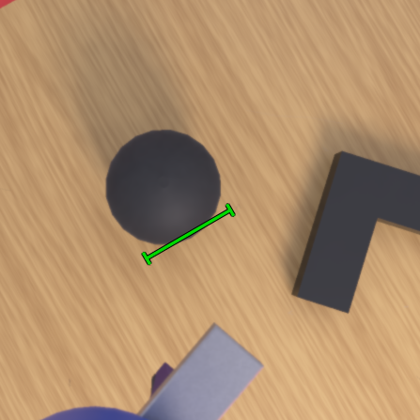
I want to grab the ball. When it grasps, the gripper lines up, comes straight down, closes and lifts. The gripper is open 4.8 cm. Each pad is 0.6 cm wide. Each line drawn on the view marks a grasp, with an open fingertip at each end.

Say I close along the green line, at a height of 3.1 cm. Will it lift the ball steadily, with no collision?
No.
